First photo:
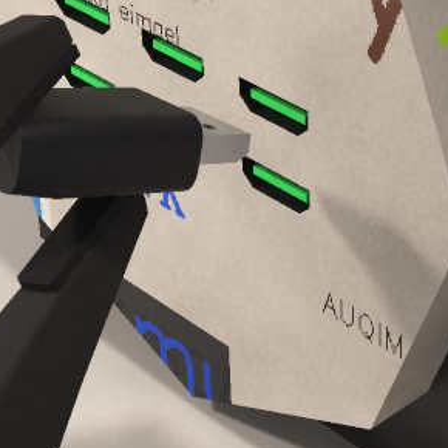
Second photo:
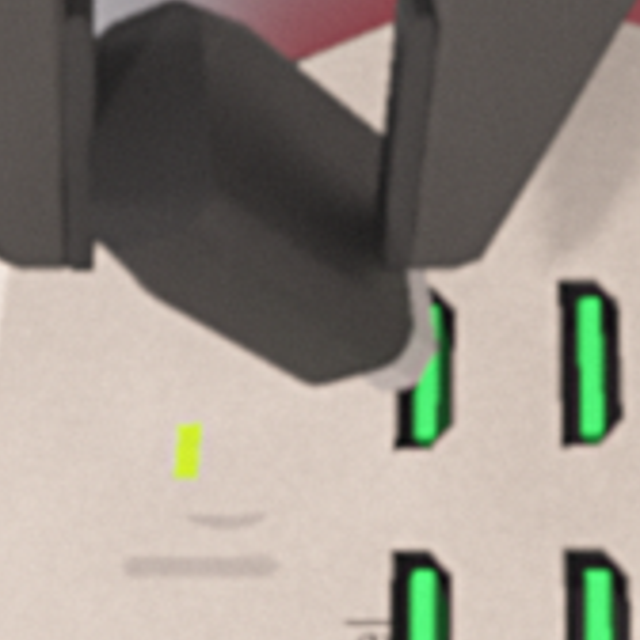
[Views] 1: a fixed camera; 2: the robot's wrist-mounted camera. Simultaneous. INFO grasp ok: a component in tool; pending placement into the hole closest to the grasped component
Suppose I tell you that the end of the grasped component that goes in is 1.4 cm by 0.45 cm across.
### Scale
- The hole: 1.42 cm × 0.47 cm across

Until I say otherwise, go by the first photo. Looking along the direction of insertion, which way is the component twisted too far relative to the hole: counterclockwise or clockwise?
counterclockwise

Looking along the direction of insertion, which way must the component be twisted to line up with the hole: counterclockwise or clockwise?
clockwise

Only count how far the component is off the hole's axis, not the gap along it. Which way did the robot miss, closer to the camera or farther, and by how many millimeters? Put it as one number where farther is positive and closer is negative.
-0.6 mm

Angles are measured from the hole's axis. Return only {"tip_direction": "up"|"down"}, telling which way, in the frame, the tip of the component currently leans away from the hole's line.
{"tip_direction": "down"}

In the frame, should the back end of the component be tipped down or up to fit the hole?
down

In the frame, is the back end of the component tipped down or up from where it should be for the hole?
up
